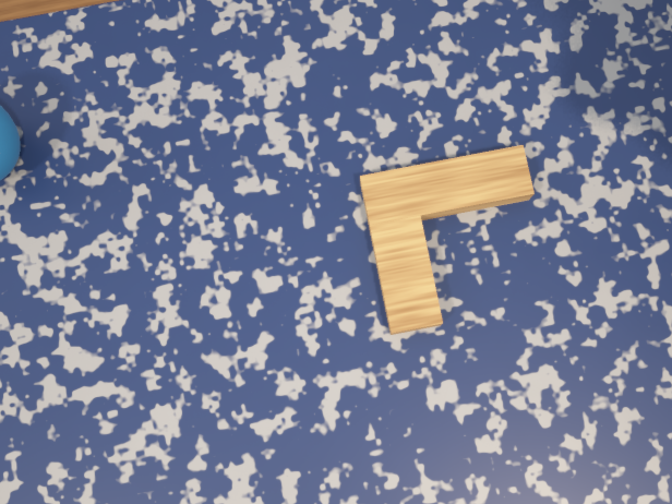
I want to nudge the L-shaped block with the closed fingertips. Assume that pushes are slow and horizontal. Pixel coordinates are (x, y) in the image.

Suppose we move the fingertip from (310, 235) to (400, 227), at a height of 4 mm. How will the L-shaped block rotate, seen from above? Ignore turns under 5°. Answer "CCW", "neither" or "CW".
neither

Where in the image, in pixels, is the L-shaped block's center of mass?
(429, 222)

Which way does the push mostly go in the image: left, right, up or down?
right
